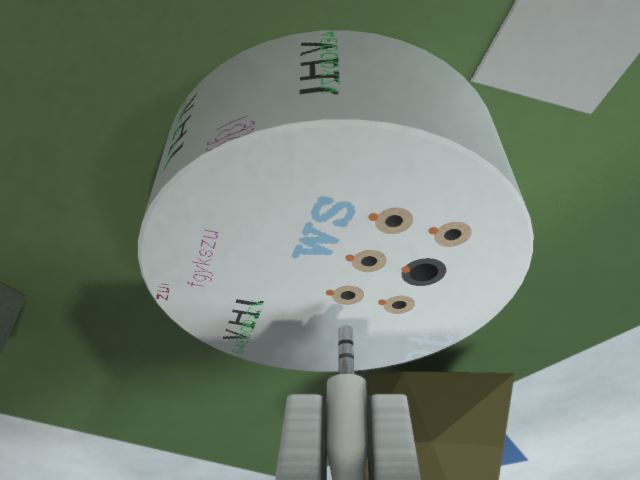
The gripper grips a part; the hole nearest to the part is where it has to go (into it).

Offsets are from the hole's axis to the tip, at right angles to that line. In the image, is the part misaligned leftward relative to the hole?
Yes

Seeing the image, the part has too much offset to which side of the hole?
The left

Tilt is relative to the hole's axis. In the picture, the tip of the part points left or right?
right

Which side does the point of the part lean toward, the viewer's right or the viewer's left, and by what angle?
The viewer's right, 1.8°
